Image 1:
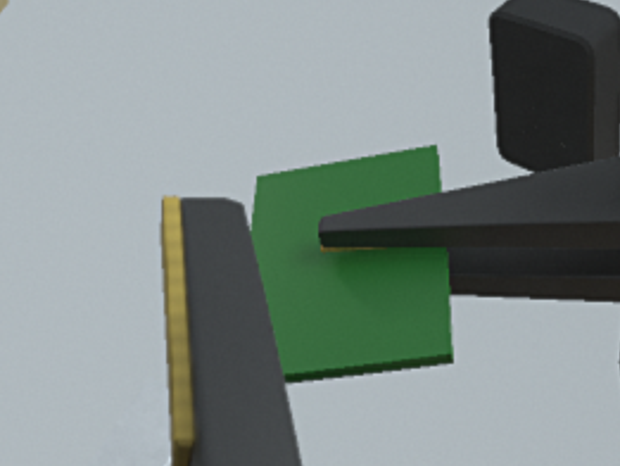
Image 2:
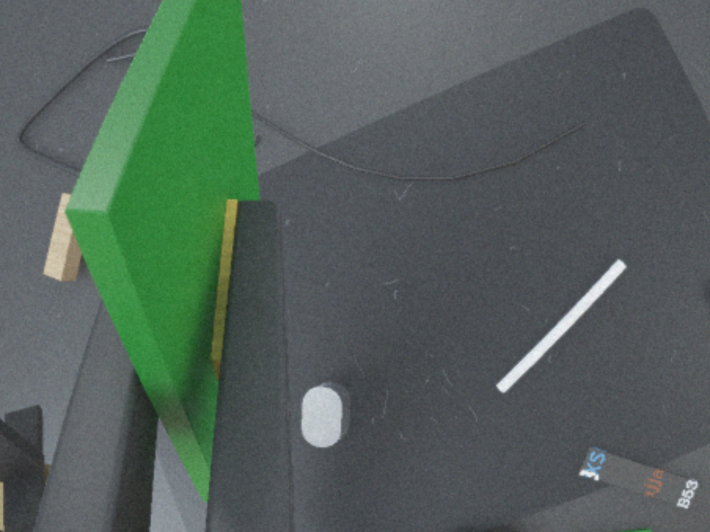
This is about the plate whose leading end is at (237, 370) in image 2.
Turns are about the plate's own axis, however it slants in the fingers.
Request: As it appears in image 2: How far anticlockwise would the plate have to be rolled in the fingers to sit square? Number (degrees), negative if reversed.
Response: +5.8

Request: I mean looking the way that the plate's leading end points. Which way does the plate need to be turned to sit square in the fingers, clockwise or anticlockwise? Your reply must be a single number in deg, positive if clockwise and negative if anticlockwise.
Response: -5.8

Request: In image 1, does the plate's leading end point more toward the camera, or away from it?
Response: Toward

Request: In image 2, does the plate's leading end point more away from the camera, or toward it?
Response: Away
